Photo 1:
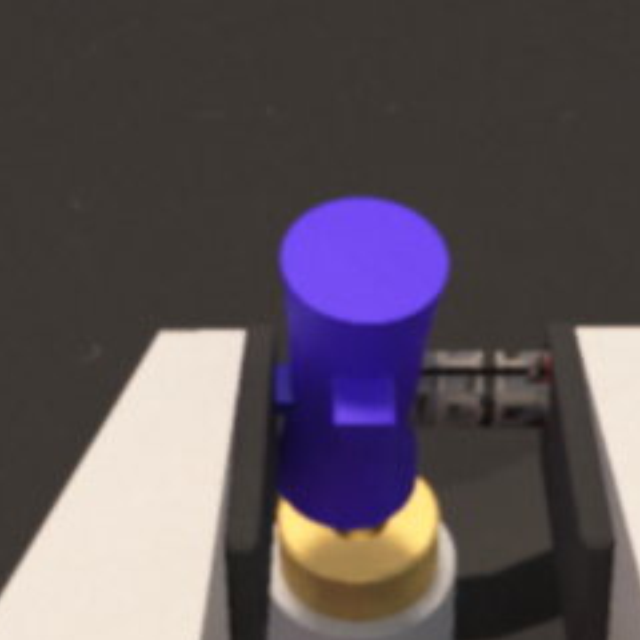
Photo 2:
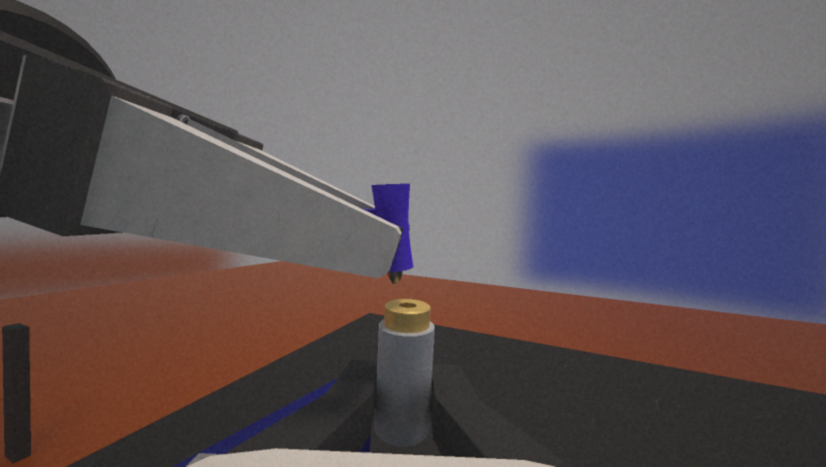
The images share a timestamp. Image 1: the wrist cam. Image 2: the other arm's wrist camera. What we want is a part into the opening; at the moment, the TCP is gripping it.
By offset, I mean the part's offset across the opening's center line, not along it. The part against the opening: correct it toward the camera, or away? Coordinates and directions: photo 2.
toward the camera

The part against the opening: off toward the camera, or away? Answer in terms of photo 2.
away

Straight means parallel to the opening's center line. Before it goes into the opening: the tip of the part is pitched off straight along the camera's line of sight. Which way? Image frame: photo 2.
Away from the lens

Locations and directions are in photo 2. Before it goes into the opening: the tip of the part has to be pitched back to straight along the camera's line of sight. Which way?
Toward the lens

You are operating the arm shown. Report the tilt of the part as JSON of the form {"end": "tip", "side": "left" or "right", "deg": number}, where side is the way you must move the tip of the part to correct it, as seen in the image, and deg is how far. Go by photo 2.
{"end": "tip", "side": "left", "deg": 5.1}
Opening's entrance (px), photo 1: (358, 514)
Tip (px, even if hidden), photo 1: (342, 505)
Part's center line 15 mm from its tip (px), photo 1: (352, 391)
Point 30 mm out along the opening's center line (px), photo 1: (353, 254)
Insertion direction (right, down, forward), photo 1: [0.02, 0.68, 0.74]
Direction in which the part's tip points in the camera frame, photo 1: [-0.05, 0.61, 0.79]
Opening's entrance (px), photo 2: (407, 305)
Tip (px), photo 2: (395, 283)
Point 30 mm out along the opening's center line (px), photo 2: (412, 205)
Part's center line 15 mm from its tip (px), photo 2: (393, 234)
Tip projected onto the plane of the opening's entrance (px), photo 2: (394, 303)
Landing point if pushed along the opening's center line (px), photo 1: (343, 553)
